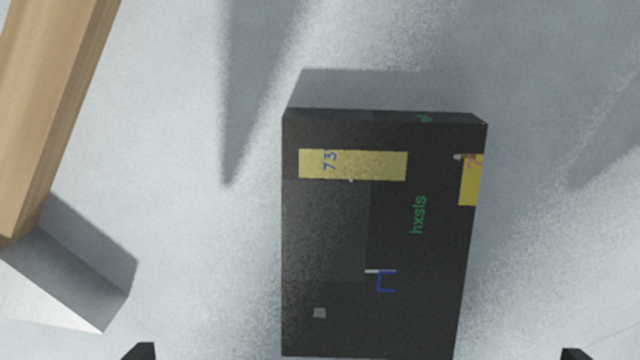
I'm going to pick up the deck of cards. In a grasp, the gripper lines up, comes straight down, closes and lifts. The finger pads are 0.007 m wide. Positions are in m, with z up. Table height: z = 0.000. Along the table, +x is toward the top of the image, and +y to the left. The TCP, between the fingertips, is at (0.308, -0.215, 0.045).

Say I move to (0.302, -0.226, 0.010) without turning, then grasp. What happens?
It's held firmly, and lifts cleanly.

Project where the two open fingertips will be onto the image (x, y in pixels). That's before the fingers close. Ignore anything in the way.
(224, 296) and (539, 301)

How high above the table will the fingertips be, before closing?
0.010 m
